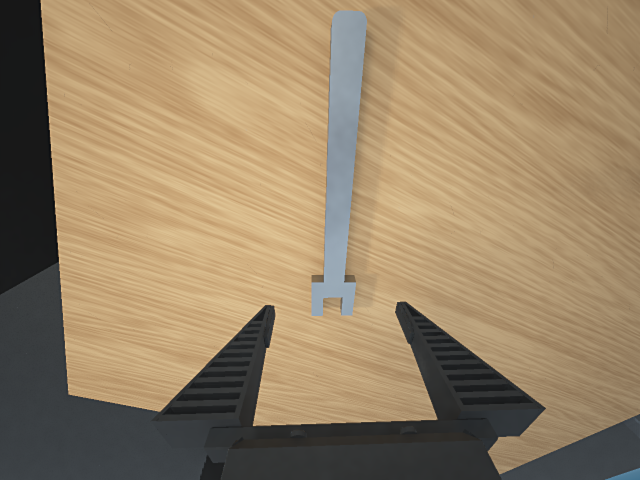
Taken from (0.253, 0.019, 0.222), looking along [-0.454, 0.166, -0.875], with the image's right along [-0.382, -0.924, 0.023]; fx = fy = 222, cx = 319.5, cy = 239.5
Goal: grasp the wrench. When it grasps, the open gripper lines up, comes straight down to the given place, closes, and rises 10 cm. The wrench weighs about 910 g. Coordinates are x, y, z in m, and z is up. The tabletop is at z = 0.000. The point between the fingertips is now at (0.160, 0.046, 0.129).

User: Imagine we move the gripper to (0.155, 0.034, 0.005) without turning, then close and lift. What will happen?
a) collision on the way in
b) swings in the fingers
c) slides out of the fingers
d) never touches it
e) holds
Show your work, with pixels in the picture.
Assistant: Open fingertips: (305, 221) and (370, 220)
Their height above the table: 0.005 m
Way in: clear.
The fingers overlap it by 0.010 m from their tips.
Width at the pads: 0.024 m
Once gripped, the pads press on it head-on.
Weight: about 910 g
Center of mass: (336, 221), 0.001 m horizontally from the middle of where it's gripped
The pads can hold that.
Answer: e

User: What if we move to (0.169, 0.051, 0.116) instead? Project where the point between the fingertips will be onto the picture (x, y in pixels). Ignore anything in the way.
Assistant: (320, 285)

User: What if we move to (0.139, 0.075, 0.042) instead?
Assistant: (307, 265)

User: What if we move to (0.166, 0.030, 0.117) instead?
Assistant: (354, 279)

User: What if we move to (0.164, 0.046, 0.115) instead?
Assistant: (331, 287)

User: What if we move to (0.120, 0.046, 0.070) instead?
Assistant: (345, 288)

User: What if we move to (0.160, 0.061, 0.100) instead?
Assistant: (311, 283)

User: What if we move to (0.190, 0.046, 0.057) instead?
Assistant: (315, 216)

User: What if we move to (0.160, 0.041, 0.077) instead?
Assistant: (335, 257)
